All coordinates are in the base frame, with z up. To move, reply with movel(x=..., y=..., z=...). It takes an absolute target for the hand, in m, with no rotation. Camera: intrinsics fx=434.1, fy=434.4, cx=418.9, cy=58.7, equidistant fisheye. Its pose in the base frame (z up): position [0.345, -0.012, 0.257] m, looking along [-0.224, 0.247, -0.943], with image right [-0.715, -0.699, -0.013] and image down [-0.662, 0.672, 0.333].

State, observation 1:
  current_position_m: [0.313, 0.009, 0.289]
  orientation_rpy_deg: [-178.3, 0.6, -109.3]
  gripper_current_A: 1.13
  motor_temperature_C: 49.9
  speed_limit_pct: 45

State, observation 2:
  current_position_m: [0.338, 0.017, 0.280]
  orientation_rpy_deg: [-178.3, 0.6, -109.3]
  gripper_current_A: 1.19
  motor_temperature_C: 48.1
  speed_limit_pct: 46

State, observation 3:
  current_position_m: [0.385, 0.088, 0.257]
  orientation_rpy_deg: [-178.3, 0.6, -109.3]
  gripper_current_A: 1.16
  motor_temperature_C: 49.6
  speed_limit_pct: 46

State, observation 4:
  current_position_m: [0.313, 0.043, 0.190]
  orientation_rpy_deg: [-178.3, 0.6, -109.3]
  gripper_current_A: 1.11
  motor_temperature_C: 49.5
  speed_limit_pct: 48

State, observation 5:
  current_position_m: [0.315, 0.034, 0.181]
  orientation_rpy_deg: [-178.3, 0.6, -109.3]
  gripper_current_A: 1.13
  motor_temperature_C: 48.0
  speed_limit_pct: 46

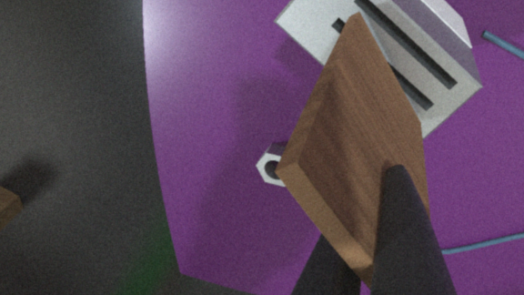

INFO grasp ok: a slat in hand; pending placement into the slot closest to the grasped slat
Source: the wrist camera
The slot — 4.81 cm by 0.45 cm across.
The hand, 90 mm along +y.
movel(x=0.315, y=0.124, z=0.181)

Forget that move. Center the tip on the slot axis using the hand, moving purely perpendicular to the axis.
movel(x=0.317, y=0.034, z=0.181)
